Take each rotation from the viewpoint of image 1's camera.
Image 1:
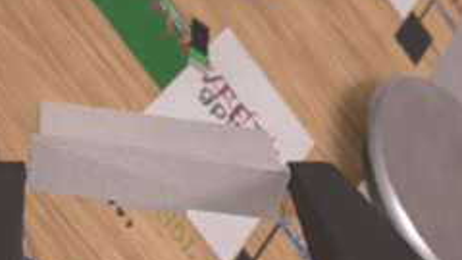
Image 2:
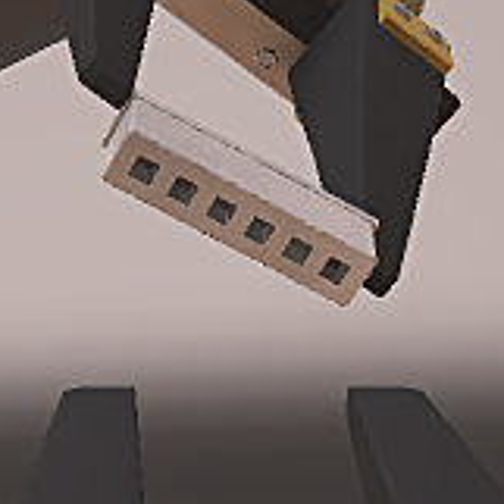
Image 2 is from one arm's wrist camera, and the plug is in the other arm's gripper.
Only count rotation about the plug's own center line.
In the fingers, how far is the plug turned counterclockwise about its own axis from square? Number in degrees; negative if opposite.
-8
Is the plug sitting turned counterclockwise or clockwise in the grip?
Clockwise
